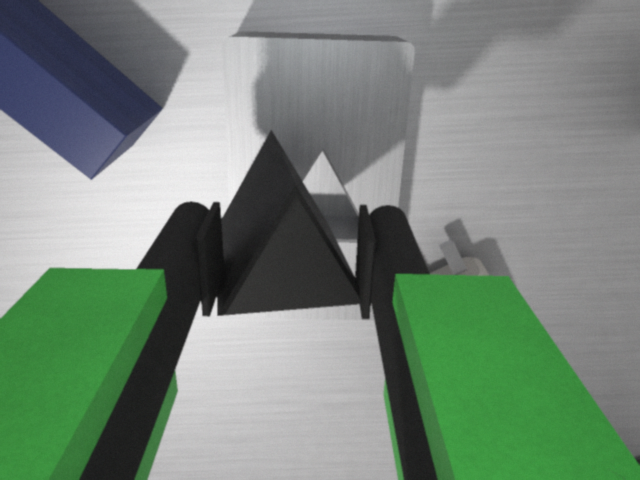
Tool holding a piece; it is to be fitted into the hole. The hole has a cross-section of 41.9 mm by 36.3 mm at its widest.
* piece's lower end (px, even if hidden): (271, 194)
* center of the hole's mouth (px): (320, 211)
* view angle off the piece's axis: 21 degrees
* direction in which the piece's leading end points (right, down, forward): [-0.18, -0.43, 0.89]
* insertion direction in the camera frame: [0.00, -0.43, 0.90]
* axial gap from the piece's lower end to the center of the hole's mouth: 20.1 mm

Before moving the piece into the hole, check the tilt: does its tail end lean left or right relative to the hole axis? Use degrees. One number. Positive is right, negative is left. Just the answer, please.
10

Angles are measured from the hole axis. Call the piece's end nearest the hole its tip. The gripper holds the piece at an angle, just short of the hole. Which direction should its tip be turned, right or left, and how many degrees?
Right, 10 degrees

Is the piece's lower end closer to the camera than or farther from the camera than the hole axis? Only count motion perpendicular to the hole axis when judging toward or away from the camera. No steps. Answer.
closer

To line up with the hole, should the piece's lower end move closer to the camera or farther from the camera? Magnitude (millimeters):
farther, 13.1 mm
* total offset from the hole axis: 22.4 mm
